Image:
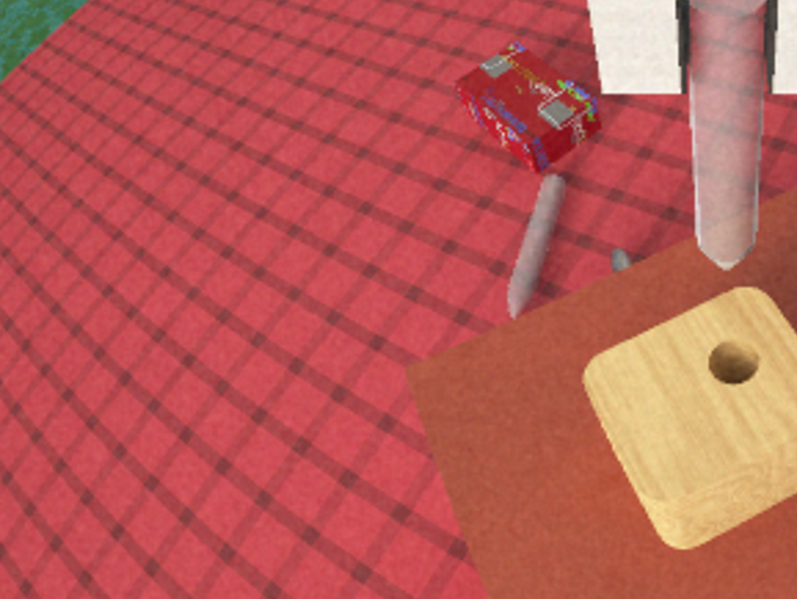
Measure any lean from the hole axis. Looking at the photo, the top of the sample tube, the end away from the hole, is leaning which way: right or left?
right

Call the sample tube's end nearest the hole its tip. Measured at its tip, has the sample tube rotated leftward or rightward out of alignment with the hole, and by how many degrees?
Leftward, 3°

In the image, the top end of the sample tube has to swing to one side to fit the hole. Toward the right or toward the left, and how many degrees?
Toward the left, 3°

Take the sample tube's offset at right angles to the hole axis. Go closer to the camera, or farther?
Closer.

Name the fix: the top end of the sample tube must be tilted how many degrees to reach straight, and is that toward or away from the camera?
5 degrees away from the camera

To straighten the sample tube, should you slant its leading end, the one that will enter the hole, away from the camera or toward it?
toward

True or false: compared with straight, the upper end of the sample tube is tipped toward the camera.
True
